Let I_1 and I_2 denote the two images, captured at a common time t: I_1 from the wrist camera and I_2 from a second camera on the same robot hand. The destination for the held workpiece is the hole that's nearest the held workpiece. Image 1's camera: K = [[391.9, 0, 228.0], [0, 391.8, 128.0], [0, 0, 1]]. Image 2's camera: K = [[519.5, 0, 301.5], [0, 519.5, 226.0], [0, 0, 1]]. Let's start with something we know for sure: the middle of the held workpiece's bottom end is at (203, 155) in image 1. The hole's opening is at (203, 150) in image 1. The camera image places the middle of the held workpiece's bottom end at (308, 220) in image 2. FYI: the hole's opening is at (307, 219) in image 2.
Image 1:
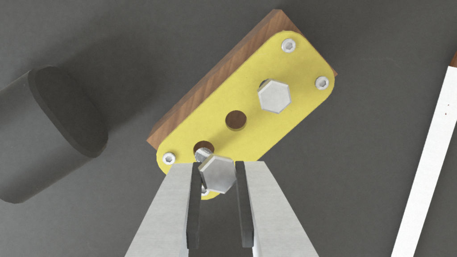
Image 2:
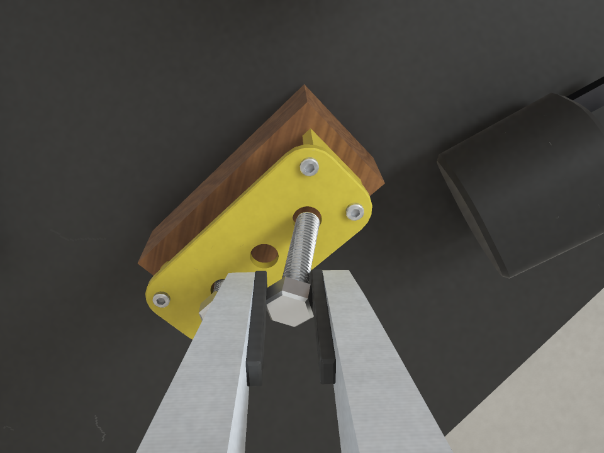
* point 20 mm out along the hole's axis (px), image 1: (202, 174)
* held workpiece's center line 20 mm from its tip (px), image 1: (213, 167)
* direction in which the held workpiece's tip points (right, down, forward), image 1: [-0.21, -0.10, 0.97]
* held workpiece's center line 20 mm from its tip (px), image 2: (295, 276)
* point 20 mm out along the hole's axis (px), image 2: (311, 261)
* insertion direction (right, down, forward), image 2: [-0.04, -0.47, 0.88]
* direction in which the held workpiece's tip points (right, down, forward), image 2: [0.14, -0.62, 0.77]
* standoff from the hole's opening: 2 mm
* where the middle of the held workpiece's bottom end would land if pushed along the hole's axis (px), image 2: (307, 216)
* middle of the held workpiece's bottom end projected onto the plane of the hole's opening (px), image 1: (203, 153)

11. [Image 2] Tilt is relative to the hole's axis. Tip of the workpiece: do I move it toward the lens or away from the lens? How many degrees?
Away from the lens, 10°

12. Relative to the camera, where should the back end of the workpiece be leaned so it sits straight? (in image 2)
Toward the camera

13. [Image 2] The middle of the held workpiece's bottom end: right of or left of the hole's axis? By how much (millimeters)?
0 mm

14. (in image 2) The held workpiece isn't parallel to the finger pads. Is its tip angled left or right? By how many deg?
10 degrees right

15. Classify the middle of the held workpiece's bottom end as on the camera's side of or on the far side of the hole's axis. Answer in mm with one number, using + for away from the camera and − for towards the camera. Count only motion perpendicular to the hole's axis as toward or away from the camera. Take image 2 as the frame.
-1

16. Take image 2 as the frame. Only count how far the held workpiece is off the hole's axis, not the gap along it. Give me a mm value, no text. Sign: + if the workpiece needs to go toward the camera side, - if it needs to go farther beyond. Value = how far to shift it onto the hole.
-1

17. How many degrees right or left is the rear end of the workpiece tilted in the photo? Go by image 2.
11° left.

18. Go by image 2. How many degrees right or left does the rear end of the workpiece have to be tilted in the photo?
11° right.

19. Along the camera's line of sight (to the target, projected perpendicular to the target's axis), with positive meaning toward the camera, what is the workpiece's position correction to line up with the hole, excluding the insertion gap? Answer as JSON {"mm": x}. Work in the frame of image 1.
{"mm": 1}

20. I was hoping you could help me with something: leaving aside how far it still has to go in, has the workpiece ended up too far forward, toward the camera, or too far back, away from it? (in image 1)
back
